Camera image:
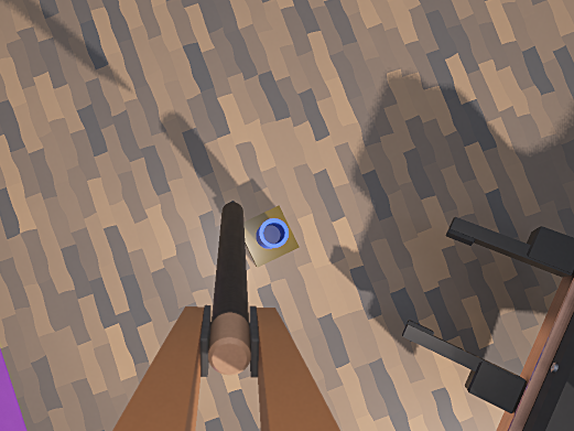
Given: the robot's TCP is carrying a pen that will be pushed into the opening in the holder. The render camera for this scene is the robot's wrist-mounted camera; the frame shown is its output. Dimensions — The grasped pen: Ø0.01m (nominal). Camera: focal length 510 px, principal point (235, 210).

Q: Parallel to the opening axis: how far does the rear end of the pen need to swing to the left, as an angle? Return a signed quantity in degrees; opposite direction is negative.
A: 0.0
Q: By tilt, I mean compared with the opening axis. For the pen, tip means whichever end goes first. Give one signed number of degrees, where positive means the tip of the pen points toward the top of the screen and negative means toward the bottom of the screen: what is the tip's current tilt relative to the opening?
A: 20.8
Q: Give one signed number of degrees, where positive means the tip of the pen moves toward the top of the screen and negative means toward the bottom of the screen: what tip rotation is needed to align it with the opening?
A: -20.8
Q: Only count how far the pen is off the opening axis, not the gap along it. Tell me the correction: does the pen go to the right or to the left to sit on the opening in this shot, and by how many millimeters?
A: To the right, 20.7 millimeters
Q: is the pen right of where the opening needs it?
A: no
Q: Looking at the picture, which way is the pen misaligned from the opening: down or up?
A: Up
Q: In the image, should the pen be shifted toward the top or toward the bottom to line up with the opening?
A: Toward the bottom
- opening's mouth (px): (274, 233)
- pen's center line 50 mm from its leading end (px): (232, 232)
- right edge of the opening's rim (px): (284, 233)
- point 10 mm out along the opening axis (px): (275, 232)
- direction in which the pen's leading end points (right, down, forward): [0.00, -0.27, 0.96]
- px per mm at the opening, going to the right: 2.0
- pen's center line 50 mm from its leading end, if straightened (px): (232, 188)
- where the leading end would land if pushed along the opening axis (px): (232, 202)
